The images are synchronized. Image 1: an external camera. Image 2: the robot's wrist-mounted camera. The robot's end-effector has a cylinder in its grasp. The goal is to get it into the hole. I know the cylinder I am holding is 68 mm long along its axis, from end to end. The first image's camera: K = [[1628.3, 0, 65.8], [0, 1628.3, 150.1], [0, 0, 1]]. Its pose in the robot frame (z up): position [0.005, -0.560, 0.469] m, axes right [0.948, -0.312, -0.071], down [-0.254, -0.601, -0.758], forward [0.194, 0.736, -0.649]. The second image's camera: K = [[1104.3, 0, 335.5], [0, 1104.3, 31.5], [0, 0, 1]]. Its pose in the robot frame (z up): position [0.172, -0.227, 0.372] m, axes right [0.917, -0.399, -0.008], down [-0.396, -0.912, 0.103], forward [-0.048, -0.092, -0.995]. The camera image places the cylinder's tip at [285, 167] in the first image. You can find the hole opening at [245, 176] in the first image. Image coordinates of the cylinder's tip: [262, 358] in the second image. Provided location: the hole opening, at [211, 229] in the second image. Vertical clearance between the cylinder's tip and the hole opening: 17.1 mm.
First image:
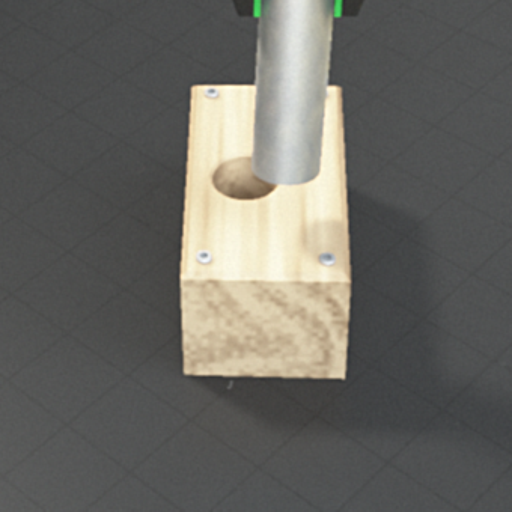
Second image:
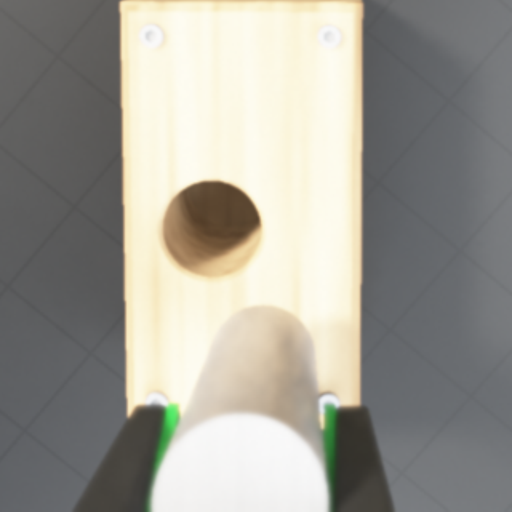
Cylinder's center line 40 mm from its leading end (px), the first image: [295, 19]
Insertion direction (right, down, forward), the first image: [0.07, 0.76, 0.65]
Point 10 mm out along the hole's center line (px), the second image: [204, 247]
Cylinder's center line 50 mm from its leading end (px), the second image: [248, 450]
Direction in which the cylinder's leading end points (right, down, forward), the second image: [-0.03, 0.09, 1.00]
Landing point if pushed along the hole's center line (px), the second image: [269, 319]
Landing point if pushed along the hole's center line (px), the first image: [284, 218]
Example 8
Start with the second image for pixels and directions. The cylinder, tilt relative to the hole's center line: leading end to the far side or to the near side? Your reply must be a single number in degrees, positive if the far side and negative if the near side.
+11
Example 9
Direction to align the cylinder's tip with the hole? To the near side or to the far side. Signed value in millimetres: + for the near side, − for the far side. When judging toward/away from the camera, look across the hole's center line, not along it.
+12.6
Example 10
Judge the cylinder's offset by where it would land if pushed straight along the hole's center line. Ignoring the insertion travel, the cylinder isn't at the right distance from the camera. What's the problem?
It's too far from the camera.
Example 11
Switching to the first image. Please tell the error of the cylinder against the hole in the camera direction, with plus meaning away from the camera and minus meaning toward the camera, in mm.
-15.9 mm
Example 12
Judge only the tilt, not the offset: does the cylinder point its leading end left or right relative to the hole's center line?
Left
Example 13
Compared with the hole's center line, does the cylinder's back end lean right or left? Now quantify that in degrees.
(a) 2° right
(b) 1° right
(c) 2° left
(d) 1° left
a
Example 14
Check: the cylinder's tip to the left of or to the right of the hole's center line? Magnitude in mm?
Right, 10.0 mm
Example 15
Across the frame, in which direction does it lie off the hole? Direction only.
right
